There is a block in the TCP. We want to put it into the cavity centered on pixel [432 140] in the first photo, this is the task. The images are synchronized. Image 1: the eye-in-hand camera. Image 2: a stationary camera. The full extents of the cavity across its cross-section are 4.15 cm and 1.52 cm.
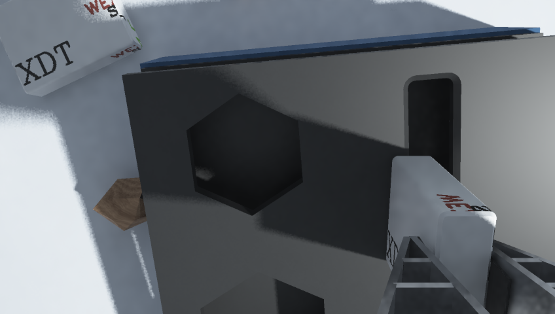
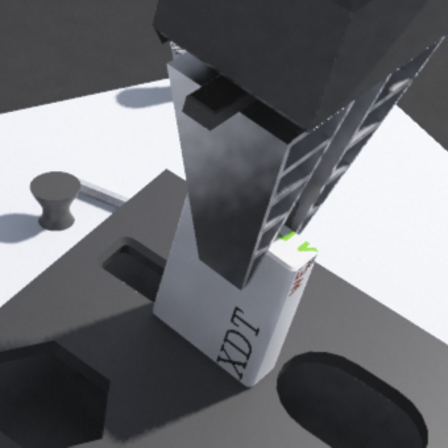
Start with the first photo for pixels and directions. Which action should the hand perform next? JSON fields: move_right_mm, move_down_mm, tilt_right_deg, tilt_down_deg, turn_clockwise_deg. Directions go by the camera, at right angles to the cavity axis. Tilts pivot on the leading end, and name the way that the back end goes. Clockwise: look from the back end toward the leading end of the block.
{"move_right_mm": 6.5, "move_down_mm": -25.3, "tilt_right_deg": 0, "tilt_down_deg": 0, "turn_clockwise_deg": -5}

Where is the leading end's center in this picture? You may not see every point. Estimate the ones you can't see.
[408, 210]

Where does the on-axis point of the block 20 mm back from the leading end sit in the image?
[424, 233]

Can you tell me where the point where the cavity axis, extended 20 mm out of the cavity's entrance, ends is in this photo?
[452, 156]

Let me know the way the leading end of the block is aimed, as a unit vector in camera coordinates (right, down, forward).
[0.00, -0.27, 0.96]

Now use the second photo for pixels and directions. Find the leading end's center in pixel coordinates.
[211, 339]

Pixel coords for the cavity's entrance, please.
[164, 283]

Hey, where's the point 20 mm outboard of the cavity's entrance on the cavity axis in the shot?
[176, 240]

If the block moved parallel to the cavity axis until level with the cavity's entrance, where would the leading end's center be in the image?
[211, 340]

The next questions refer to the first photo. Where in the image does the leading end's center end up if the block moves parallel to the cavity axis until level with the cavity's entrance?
[408, 209]
